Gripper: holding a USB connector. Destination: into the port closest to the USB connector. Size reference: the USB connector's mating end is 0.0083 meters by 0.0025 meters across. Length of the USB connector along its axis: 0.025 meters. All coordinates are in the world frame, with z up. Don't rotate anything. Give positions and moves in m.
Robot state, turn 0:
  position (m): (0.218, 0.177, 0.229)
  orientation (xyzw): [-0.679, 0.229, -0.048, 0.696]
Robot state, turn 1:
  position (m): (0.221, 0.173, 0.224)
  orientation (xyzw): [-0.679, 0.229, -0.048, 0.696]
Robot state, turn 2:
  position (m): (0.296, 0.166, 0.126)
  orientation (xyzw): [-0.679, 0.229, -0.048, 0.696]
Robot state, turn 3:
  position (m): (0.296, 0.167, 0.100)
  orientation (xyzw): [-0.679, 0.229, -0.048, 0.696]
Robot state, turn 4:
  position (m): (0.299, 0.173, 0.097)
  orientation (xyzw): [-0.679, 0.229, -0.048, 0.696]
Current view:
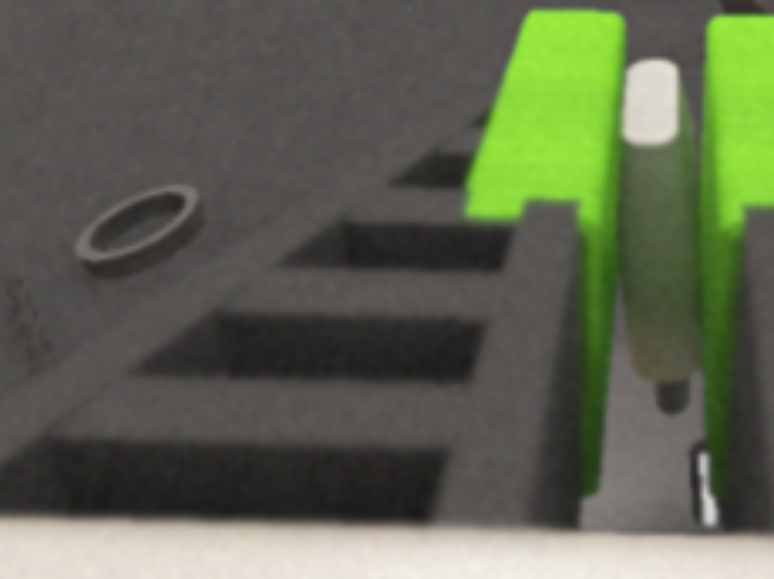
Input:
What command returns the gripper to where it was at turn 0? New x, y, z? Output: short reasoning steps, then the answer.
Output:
Now at (0.299, 0.173, 0.097)
Move by (-0.081, 0.004, 0.132)
x: 0.299 - 0.081 = 0.218
y: 0.173 + 0.004 = 0.177
z: 0.097 + 0.132 = 0.229
Answer: (0.218, 0.177, 0.229)
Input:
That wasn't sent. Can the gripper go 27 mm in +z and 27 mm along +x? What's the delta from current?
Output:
(0.027, 0.000, 0.027)
